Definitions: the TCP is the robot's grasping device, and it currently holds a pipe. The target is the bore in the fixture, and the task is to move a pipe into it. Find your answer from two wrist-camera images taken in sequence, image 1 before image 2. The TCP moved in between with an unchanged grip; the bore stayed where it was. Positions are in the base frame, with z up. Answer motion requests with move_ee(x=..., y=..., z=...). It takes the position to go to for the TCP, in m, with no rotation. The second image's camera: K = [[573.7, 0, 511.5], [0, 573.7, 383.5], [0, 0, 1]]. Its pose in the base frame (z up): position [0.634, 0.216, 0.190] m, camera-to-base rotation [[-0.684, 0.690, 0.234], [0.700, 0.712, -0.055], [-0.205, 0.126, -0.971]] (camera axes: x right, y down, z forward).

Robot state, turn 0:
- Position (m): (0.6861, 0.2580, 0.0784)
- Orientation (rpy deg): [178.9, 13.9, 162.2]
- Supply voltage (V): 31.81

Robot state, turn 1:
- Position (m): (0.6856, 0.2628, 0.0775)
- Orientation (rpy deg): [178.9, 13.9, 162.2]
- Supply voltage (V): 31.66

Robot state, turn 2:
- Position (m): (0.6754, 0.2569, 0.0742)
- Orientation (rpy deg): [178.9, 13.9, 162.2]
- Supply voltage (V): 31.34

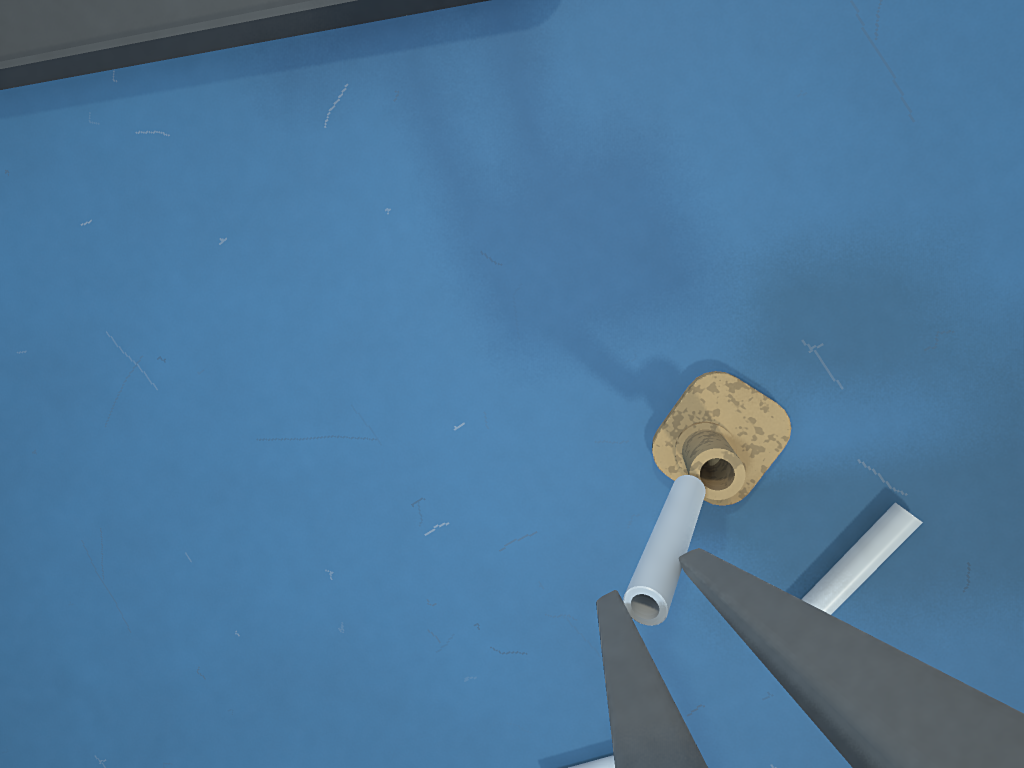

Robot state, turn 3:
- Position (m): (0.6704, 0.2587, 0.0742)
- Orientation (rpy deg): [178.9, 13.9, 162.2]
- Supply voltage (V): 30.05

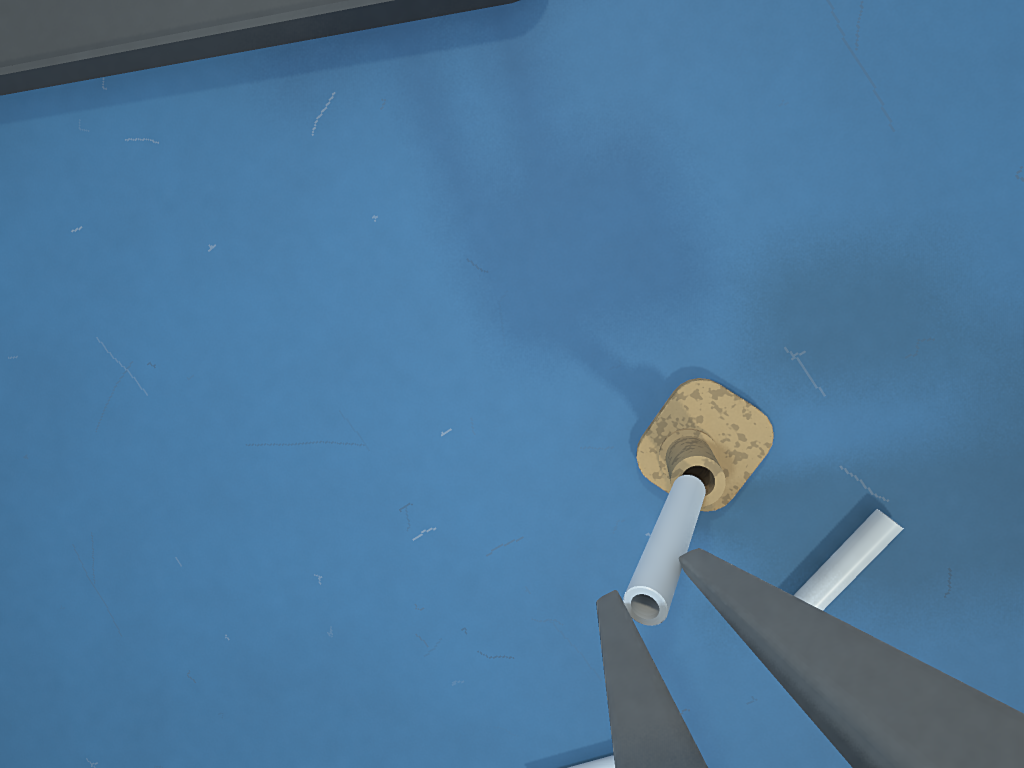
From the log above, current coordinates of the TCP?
(0.6704, 0.2587, 0.0742)
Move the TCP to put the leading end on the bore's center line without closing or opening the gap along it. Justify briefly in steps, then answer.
Now at (0.6704, 0.2587, 0.0742)
Move by (-0.0028, 0.0007, 0.0000)
x: 0.6704 - 0.0028 = 0.6676
y: 0.2587 + 0.0007 = 0.2594
z: 0.0742 + 0.0000 = 0.0742
=> move_ee(x=0.6676, y=0.2594, z=0.0742)
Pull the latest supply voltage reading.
30.05 V
